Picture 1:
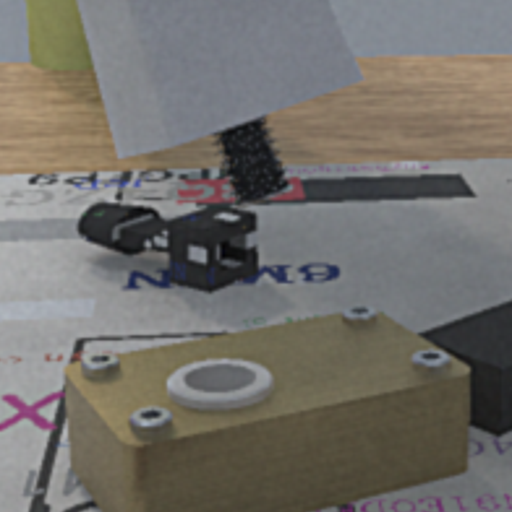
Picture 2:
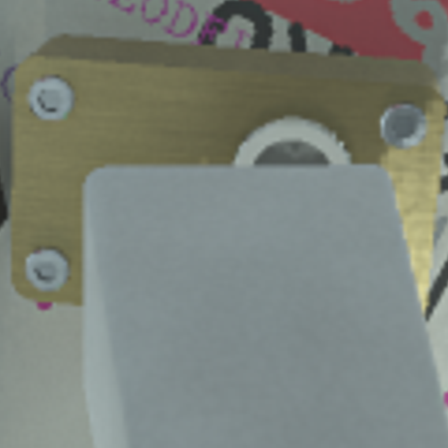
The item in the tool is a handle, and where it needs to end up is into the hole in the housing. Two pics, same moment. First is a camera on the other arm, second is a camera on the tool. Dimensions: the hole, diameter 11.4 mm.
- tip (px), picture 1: (264, 198)
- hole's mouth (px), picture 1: (219, 377)
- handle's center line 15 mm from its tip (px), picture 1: (231, 104)
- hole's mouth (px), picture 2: (292, 180)
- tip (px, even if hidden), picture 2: (219, 225)
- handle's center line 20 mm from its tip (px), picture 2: (241, 335)
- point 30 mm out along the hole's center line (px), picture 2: (282, 254)
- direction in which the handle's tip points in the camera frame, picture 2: [-0.16, -0.42, 0.90]
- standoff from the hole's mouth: 29 mm
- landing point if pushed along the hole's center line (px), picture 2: (238, 158)
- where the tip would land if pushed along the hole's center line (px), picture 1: (269, 374)
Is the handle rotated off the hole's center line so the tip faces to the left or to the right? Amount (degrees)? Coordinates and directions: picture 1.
right, 17°
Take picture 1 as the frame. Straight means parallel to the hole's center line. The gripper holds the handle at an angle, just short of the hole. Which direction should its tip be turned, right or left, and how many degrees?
Left, 17 degrees
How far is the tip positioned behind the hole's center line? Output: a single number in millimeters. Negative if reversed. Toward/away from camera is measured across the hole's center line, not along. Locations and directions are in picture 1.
0
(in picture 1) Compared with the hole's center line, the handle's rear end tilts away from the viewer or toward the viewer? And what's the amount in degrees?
away, 10°
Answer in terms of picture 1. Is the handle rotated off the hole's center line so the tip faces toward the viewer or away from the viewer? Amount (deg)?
toward, 10°
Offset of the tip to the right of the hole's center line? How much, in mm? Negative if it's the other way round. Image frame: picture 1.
8
